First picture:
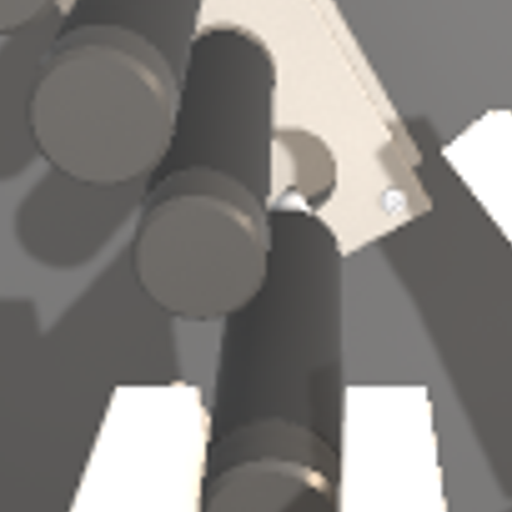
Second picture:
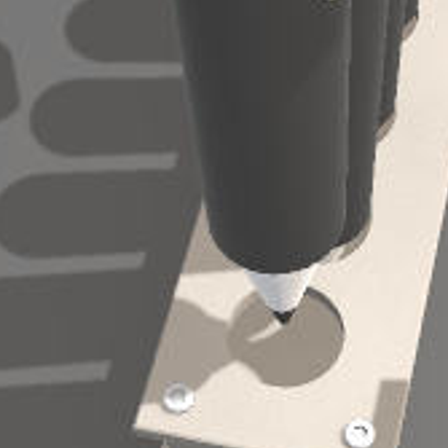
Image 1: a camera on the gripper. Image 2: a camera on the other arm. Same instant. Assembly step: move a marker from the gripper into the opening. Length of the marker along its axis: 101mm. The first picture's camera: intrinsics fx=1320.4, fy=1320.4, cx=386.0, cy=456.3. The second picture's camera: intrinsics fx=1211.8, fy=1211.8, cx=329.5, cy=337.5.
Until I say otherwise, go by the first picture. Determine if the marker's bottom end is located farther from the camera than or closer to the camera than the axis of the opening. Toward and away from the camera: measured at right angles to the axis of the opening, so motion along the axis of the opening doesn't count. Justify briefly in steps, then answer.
The first picture: leading end at [291, 190], opening at [289, 174]
The second picture: leading end at [283, 319], opening at [285, 333]
Let g be the gap along the axis, d the offset away from the first picture's camera, and s the offset to the right in the first picture
s ≈ 0.4 mm
In the first picture it looks 2.9 mm out along the axis: 0.37 g + 0.93 d = 2.9
In the second picture it looks 2.1 mm out along the axis: 0.45 g - 0.61 d - 0.65 s = 2.1
Solving: g = 6.2 mm, d = 0.7 mm
Answer: farther
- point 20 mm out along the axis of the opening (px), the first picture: [288, 217]
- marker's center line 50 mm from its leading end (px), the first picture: [283, 320]
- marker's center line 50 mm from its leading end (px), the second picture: [269, 105]
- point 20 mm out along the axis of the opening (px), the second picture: [283, 268]
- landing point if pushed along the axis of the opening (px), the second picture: [284, 338]
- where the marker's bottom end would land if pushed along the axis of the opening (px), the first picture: [291, 177]
